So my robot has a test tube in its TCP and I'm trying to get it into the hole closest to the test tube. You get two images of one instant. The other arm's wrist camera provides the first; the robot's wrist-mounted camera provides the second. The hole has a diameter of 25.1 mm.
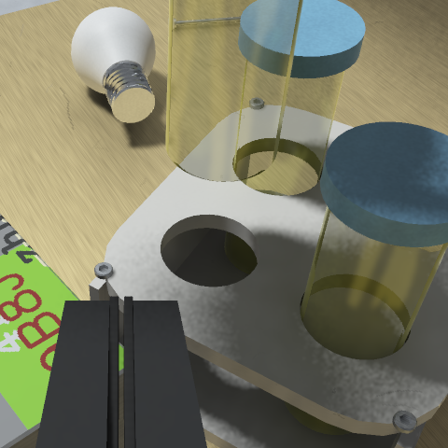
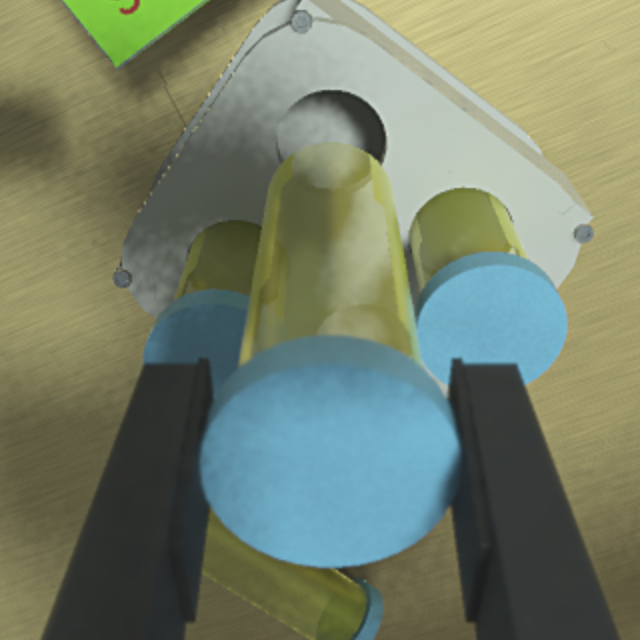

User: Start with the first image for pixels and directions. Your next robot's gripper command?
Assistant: It's lined up and straight, so slide it straight in.

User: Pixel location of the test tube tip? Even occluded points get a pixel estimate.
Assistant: (220, 148)

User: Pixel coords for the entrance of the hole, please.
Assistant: (209, 248)

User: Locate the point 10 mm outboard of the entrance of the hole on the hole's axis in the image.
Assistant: (212, 220)

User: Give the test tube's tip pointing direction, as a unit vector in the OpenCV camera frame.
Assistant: [0.03, 0.68, 0.73]

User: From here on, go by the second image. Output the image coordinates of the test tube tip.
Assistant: (330, 201)

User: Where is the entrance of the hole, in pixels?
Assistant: (331, 144)

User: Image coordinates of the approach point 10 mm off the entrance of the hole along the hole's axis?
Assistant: (331, 159)

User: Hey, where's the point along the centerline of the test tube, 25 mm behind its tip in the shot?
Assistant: (330, 258)

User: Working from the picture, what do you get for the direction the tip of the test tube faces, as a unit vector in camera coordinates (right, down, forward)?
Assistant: [0.00, -0.49, 0.87]

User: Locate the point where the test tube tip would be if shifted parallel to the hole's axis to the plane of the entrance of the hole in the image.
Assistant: (330, 145)

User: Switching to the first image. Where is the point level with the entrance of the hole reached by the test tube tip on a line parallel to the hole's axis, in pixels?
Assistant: (210, 249)
